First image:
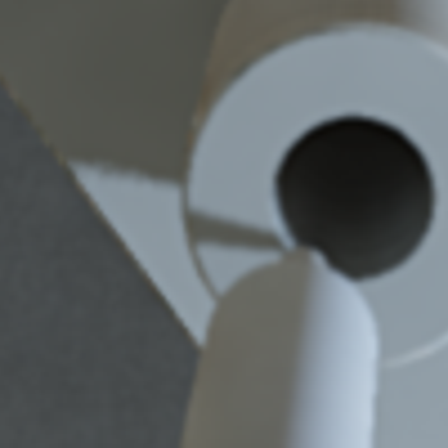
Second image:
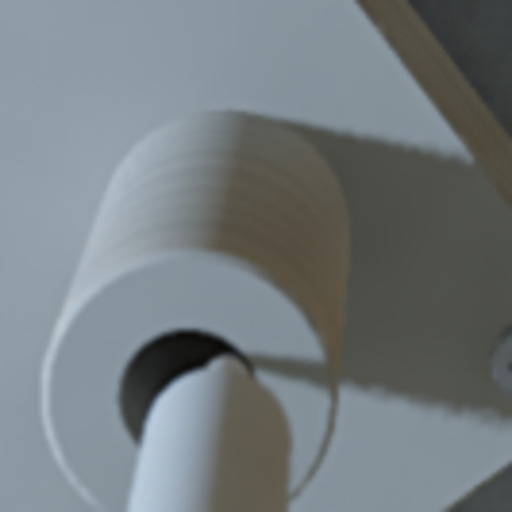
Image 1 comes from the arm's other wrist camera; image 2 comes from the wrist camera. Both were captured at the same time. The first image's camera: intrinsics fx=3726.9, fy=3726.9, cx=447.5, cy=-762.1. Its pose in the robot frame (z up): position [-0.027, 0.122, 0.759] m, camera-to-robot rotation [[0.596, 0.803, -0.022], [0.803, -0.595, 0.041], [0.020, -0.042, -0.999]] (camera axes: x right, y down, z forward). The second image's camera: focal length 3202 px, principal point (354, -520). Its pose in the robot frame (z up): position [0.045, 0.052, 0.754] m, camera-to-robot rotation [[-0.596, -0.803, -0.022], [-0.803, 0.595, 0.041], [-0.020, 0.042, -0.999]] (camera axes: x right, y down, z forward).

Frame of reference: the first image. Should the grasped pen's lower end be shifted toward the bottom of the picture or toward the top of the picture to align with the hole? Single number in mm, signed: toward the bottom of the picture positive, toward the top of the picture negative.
-2.4

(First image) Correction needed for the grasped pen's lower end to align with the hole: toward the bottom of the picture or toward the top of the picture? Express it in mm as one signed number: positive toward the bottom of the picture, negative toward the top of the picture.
-2.4
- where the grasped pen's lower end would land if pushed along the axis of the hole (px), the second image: (230, 356)
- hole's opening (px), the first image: (353, 198)
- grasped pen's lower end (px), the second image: (230, 357)
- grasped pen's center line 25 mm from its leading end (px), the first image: (281, 409)
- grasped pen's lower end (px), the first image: (304, 248)
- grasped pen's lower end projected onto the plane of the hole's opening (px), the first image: (304, 247)
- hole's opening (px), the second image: (188, 397)

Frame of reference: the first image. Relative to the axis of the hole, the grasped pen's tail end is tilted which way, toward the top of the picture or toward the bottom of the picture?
down
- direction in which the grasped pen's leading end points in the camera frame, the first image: [0.00, 0.00, 1.00]

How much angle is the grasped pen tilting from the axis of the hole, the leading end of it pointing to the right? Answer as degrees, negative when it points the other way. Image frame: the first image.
1
